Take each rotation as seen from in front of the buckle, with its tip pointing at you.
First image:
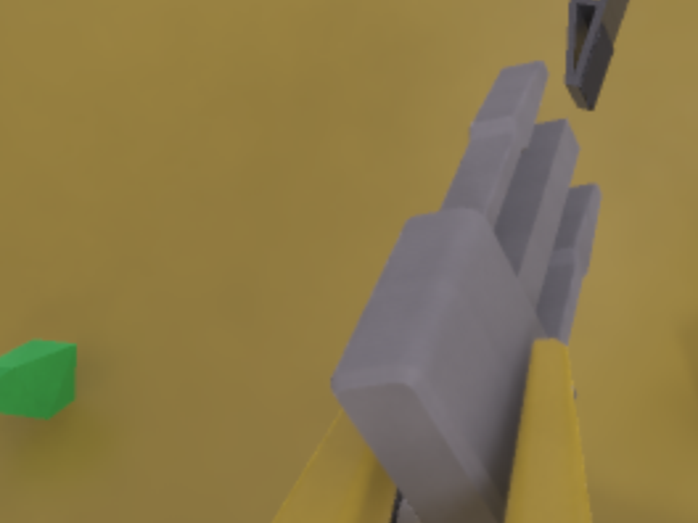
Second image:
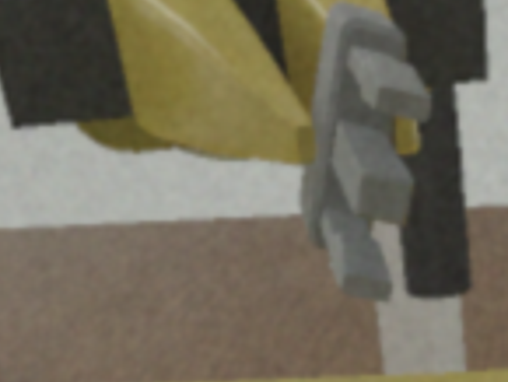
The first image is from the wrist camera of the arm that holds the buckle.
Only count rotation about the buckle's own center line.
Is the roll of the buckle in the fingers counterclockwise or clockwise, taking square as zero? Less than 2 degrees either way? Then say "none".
Clockwise
